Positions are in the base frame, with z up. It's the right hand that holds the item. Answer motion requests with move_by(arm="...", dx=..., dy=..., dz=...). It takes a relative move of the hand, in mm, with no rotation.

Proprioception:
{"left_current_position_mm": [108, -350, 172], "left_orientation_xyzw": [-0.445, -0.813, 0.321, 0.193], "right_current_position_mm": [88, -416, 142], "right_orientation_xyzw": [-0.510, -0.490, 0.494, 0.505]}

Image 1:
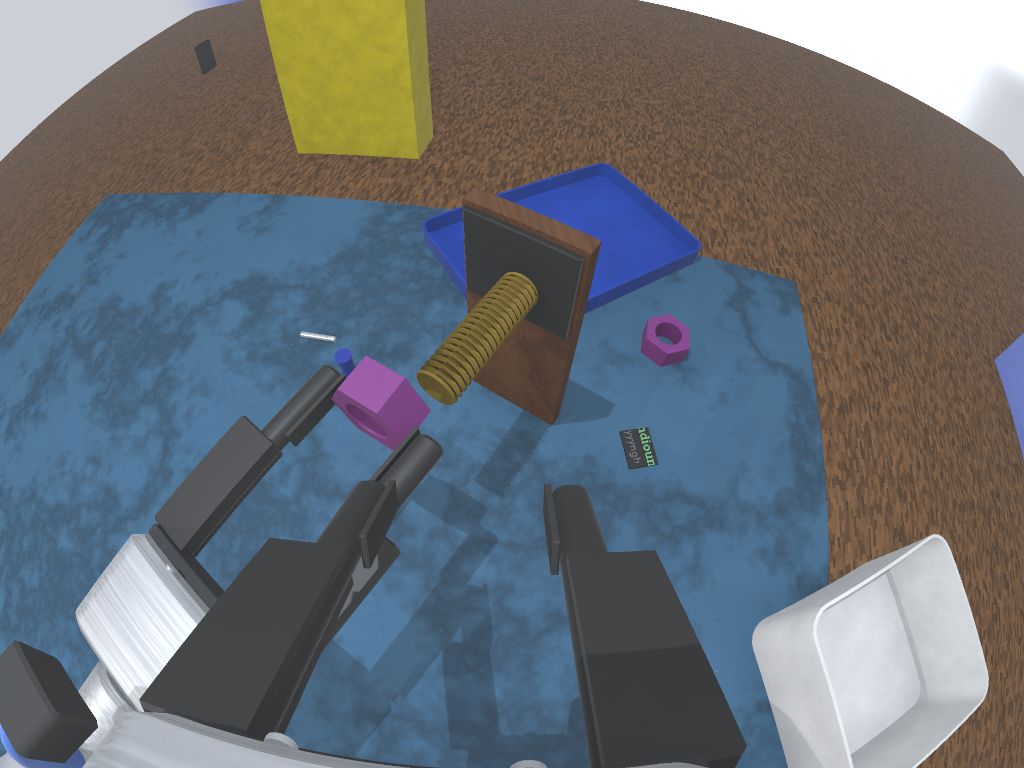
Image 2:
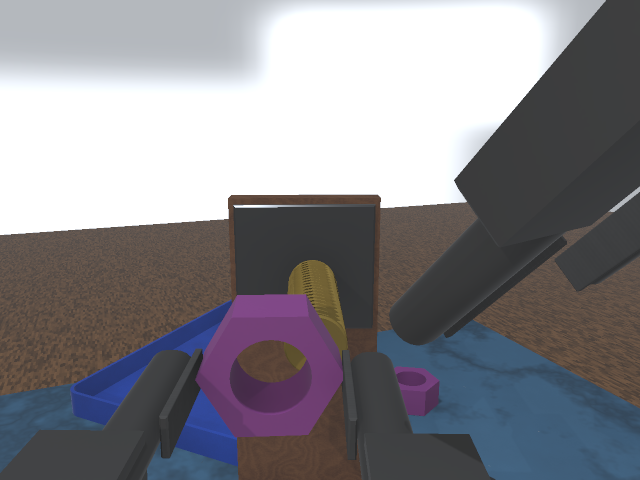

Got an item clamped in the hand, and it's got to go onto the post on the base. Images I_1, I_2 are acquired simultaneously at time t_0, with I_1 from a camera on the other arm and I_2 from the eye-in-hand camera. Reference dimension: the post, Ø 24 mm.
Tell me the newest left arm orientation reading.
[-0.445, -0.813, 0.321, 0.193]
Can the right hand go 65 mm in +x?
move_by(arm="right", dx=65, dy=0, dz=0)
